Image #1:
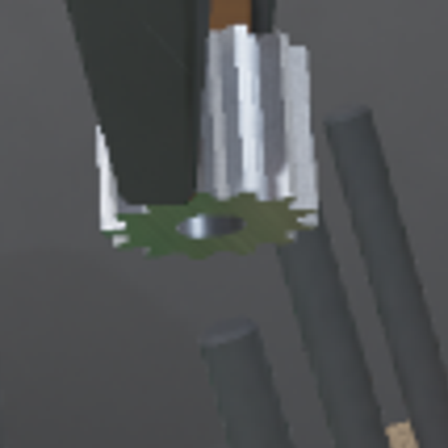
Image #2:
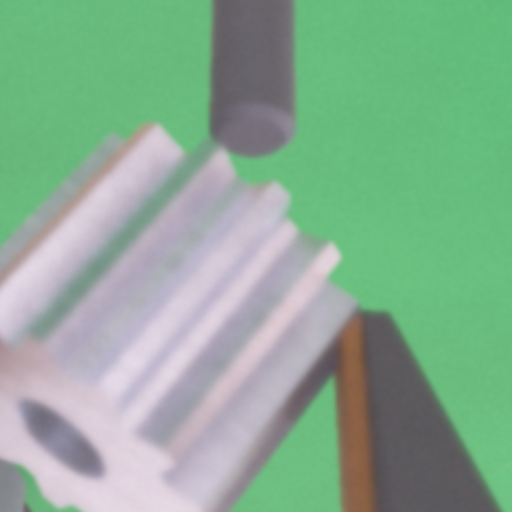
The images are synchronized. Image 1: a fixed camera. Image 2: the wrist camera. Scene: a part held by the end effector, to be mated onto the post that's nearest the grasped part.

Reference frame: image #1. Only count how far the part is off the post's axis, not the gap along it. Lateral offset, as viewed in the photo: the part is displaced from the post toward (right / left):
Right
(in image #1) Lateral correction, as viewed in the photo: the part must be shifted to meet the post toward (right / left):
Left
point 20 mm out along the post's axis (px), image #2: (250,350)
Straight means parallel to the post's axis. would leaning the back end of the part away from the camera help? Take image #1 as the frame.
no
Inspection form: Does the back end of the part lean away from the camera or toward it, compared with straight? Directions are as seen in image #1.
The back end leans 32.0° away from the camera.
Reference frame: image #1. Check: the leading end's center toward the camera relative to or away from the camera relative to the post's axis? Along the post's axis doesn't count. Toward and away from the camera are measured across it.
away
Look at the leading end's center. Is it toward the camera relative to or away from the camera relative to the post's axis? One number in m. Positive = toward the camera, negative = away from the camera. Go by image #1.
-0.002
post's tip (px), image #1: (226,326)
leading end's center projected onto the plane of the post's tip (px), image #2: (226,129)
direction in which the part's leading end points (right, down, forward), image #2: [0.57, -0.63, 0.53]
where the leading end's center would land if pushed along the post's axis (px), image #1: (238,318)
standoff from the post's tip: 0.012 m
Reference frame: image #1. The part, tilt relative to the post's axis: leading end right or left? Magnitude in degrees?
12.7° left
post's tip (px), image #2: (252,138)
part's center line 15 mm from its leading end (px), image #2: (107,384)
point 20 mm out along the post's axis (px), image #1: (178,167)
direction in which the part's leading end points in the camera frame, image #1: [0.11, 0.90, -0.42]
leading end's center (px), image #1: (211,226)
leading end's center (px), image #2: (223,249)
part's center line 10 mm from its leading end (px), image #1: (207,145)
